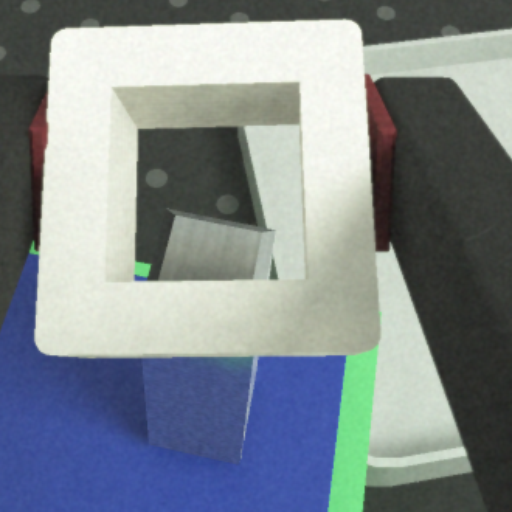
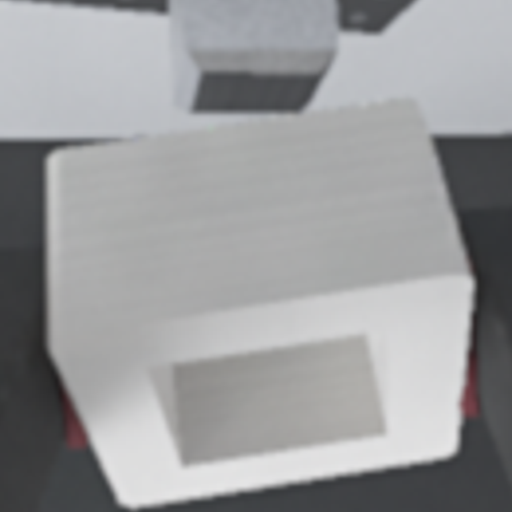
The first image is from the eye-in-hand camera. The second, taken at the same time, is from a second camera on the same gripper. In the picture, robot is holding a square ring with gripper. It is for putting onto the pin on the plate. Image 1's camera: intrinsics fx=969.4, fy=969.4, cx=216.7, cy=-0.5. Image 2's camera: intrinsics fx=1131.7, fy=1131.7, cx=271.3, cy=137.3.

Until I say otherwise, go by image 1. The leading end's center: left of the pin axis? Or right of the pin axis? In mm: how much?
1 mm right
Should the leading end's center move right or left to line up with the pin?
Left
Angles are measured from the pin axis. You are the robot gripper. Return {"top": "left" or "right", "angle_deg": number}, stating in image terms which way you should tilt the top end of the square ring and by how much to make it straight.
{"top": "right", "angle_deg": 5}
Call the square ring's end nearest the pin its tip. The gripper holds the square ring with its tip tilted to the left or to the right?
The tip is tilted to the right.
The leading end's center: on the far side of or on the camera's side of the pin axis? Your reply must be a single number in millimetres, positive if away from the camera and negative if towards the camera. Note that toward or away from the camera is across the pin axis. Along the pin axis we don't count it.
0
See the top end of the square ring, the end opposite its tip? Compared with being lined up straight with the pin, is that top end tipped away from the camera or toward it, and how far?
Toward the camera, 21 degrees.
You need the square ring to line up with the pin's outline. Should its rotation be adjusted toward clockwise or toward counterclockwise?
It should be adjusted toward clockwise.
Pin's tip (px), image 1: x=209, y=263
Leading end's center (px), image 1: x=218, y=208
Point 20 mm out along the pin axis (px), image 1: x=212, y=191
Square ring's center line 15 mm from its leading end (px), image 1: x=209, y=188
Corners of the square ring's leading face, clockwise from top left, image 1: x=86, y=78, x=350, y=70, x=367, y=355, x=74, y=358
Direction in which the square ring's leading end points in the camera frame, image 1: [0.07, 0.36, 0.93]
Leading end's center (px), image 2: x=251, y=230
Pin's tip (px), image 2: x=252, y=94
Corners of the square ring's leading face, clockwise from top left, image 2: x=44, y=150, x=420, y=92, x=414, y=294, x=115, y=340
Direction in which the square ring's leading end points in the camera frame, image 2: [-0.13, -0.76, 0.64]
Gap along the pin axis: 16 mm
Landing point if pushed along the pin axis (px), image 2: x=244, y=93
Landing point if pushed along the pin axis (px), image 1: x=215, y=265
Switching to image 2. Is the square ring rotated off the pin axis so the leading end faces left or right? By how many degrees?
4° left
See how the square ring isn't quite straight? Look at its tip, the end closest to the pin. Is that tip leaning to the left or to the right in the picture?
Left
